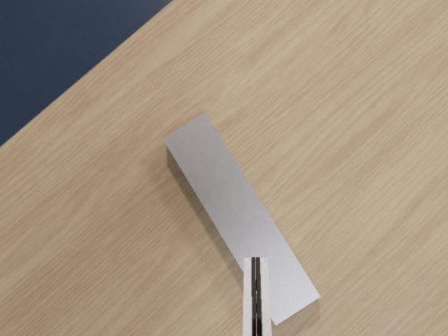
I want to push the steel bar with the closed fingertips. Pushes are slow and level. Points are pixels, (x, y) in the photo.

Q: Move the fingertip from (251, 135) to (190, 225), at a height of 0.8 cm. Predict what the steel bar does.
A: It slides, and turns counterclockwise by about 40° (seen from above).

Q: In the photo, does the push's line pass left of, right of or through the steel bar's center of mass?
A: Left of it
